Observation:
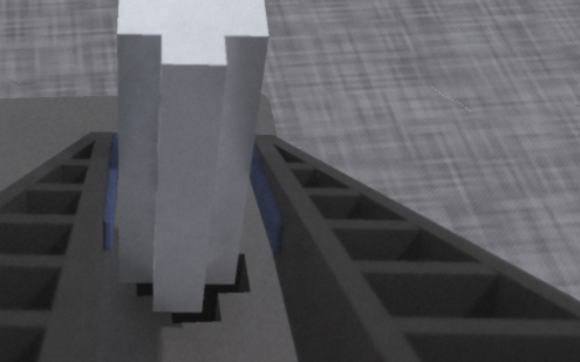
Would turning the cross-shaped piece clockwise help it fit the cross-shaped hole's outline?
No.
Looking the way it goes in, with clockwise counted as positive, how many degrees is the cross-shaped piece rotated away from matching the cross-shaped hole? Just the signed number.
+4
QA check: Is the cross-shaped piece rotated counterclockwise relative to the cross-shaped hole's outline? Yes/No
No
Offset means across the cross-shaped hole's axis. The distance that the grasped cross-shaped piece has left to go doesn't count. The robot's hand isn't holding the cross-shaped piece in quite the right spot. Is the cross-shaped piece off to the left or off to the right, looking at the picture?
It's off to the left.
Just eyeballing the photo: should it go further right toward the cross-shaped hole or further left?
It should go further right.
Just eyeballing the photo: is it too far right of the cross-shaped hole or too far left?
It's too far left.
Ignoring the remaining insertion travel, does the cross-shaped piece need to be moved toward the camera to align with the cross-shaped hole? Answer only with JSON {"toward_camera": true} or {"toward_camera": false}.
{"toward_camera": false}
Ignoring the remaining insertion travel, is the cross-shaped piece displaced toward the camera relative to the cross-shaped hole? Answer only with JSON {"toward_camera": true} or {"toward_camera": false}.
{"toward_camera": true}
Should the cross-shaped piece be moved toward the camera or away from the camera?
away from the camera
